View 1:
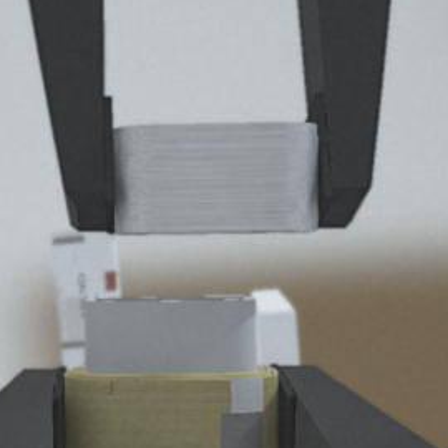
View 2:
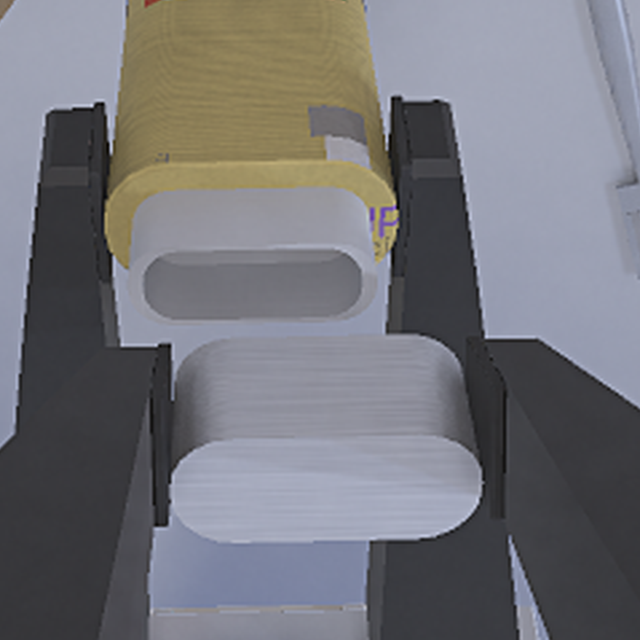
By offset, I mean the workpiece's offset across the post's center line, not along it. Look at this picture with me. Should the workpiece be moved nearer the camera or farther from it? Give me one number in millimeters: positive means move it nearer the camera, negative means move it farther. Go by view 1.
-5.7 mm
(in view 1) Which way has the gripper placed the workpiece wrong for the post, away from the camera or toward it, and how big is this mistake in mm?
Toward the camera, 5.7 mm.
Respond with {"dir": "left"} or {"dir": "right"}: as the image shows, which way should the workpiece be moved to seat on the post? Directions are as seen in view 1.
{"dir": "left"}
